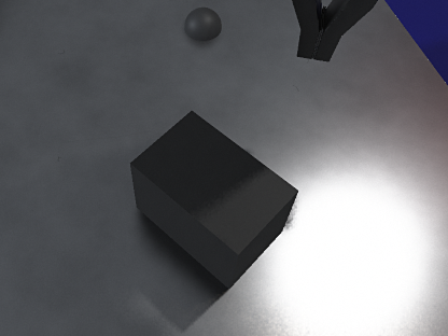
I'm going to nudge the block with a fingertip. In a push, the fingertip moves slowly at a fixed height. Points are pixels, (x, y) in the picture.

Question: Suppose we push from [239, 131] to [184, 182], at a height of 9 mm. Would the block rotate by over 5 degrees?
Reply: Yes
